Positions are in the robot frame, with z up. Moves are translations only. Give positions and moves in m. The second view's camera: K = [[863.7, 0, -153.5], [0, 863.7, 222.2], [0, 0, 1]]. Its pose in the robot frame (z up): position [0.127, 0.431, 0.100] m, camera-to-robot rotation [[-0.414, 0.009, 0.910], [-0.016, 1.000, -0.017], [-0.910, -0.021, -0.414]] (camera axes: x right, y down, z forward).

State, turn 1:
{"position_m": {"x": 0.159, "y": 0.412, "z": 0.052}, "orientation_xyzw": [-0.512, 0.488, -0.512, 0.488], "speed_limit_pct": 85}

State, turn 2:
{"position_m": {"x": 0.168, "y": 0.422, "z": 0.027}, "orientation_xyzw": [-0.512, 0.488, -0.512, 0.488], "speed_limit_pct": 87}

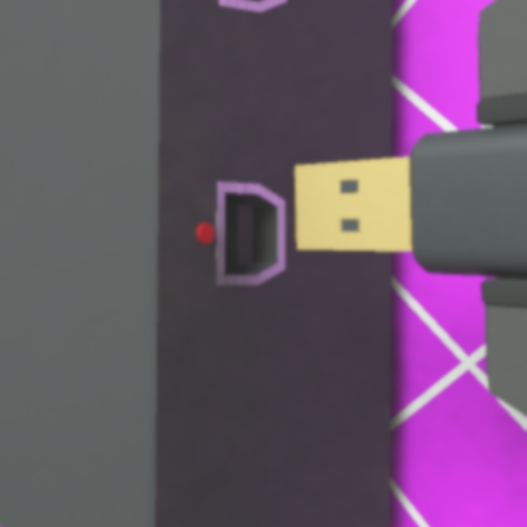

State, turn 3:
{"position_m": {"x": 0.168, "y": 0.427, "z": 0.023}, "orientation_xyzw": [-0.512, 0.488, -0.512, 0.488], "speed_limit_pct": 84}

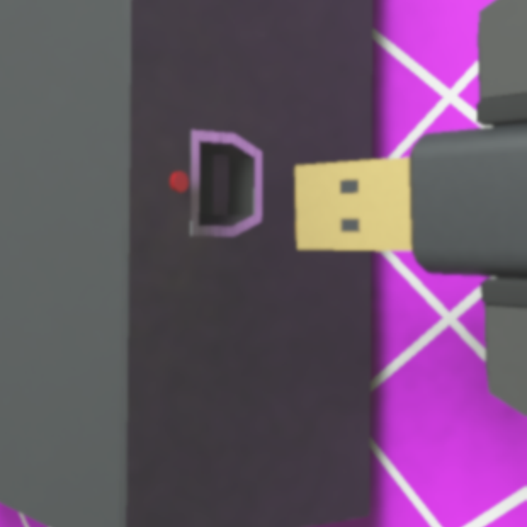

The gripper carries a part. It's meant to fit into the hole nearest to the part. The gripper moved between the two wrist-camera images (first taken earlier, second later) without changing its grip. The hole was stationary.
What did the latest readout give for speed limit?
84%

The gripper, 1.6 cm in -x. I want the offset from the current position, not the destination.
{"x": -0.016, "y": 0.000, "z": 0.000}
